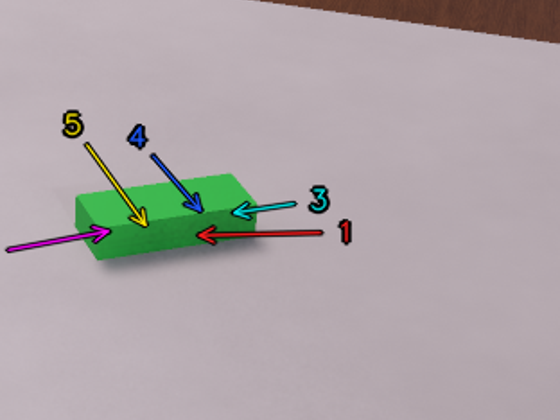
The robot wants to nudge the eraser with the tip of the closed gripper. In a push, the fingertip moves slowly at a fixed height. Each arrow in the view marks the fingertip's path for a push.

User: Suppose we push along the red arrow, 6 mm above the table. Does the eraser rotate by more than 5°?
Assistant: No
